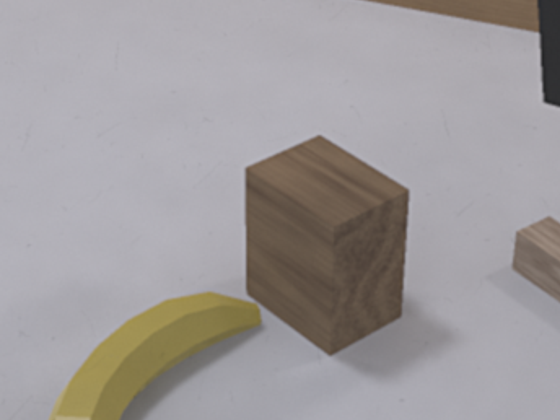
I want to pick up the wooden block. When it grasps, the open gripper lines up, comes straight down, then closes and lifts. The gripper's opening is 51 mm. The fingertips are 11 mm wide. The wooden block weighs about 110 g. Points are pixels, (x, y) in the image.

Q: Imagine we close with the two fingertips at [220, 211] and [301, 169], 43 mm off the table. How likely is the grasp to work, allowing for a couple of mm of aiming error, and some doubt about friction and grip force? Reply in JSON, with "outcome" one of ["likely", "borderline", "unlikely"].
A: {"outcome": "unlikely"}
